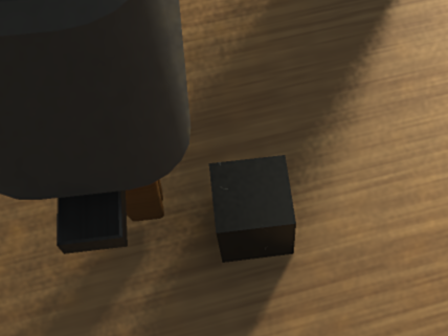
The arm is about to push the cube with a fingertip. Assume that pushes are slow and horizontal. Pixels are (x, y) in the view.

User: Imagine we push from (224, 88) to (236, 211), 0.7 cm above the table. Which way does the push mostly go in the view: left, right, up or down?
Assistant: down

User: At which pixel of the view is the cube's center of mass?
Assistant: (252, 210)

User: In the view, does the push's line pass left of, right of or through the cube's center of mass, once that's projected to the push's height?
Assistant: Left of it

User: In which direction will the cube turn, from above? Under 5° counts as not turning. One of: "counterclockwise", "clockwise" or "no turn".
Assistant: counterclockwise
